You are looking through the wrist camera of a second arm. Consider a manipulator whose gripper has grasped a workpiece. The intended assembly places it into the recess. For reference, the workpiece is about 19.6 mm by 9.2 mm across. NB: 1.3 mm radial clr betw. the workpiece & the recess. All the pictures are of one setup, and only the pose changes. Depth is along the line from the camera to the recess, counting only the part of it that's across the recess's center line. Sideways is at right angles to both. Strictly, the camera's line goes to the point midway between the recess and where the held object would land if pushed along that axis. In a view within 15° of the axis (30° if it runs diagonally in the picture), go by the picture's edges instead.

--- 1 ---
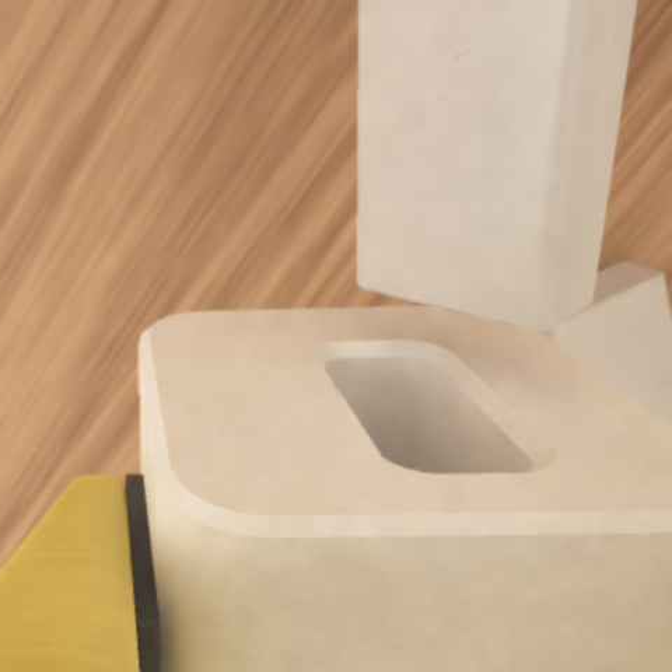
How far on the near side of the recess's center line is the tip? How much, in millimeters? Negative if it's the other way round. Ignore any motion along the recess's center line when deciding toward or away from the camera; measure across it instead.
-10.3
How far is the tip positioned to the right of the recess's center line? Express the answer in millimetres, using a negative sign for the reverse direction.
2.4

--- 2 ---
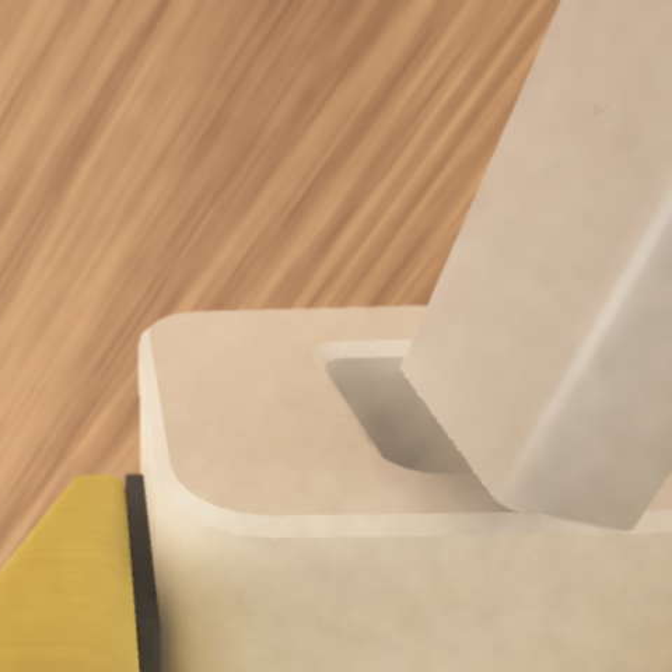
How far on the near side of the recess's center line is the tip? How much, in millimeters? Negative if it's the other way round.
11.4
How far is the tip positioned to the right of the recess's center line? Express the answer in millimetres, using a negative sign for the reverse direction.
6.3

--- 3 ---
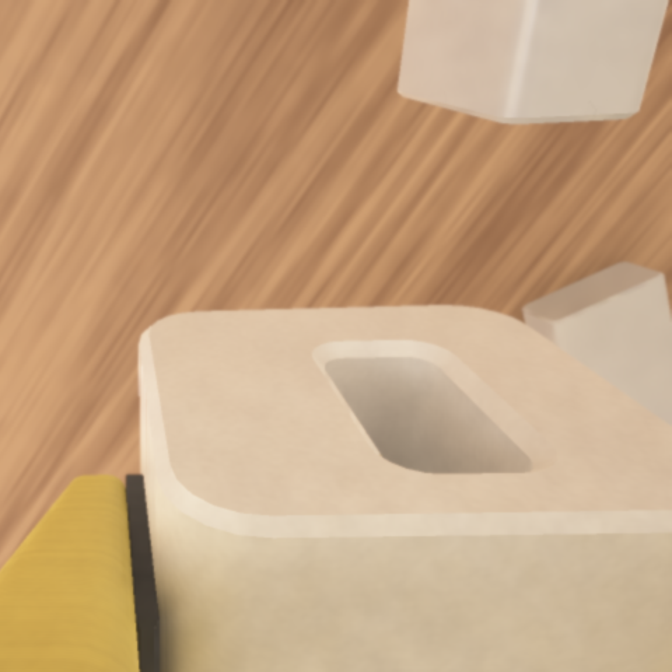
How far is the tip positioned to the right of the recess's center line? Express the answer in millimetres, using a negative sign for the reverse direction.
2.1
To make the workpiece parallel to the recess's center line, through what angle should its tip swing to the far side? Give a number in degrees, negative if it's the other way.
-1

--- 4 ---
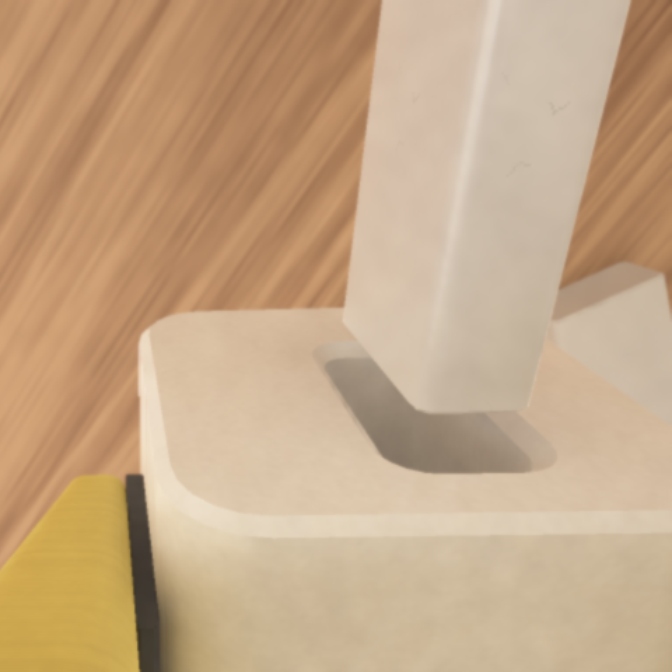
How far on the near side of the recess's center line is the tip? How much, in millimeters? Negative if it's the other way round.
0.0
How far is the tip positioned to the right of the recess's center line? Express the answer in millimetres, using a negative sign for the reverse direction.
0.0
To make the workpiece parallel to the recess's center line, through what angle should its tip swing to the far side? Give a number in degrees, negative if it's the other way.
0

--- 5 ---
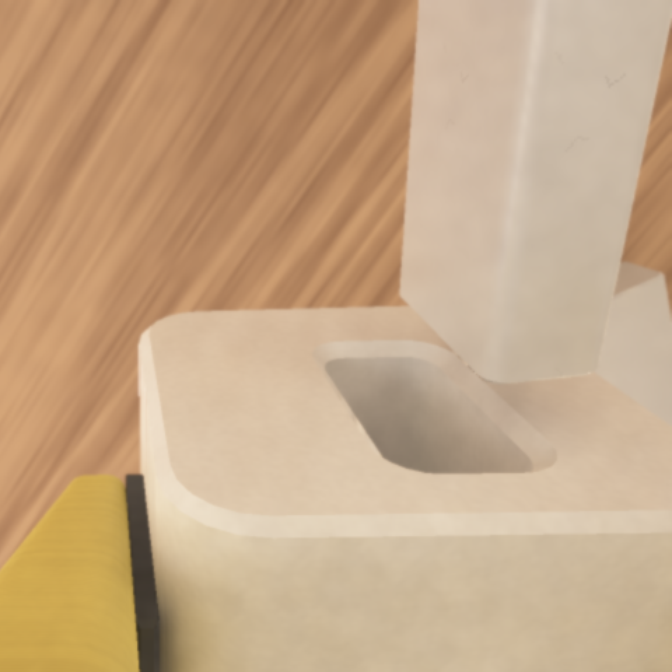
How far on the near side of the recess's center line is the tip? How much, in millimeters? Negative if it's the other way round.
-5.3
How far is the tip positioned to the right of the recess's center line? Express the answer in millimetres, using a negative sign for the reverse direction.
4.5
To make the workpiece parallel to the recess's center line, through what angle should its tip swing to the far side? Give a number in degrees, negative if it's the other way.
-5

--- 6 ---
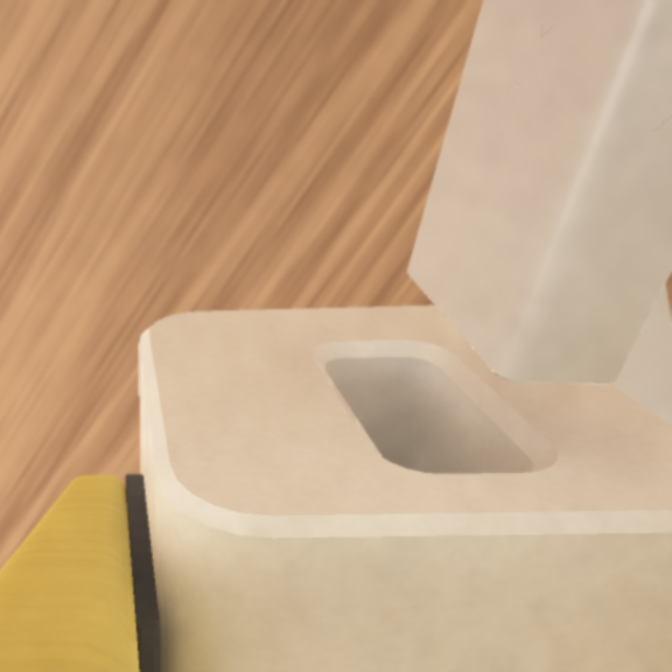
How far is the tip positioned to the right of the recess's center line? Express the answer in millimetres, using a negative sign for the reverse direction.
5.1
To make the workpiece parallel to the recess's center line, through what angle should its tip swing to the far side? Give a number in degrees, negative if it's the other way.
-5

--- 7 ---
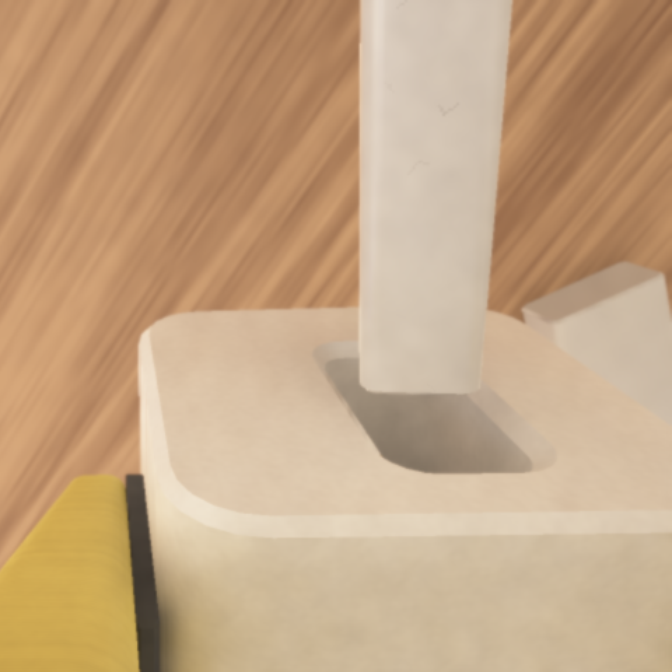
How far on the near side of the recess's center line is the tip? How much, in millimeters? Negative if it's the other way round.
-2.7
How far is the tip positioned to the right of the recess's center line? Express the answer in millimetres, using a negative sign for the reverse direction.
-1.2
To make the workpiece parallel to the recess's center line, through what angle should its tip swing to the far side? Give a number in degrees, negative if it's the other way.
-3

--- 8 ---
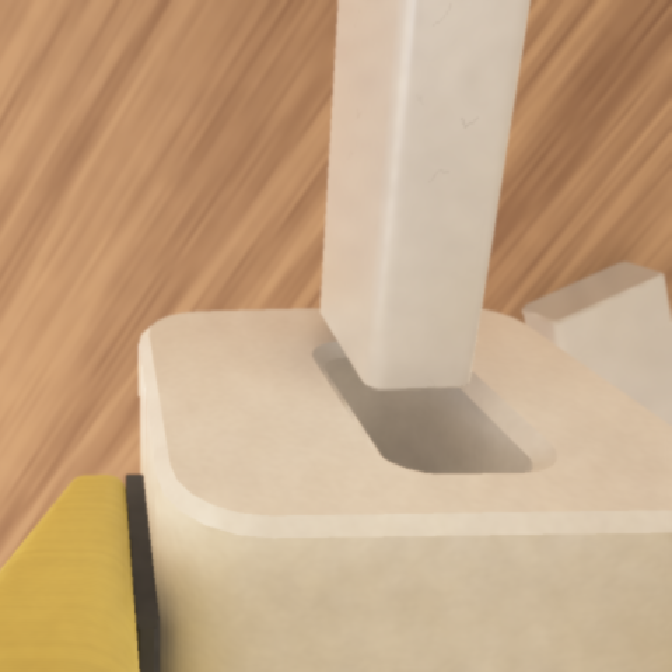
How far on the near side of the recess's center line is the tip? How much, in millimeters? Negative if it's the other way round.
-6.3
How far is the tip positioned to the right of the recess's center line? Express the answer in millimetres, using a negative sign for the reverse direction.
-3.4
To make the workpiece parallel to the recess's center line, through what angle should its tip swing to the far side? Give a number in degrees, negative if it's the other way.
-1
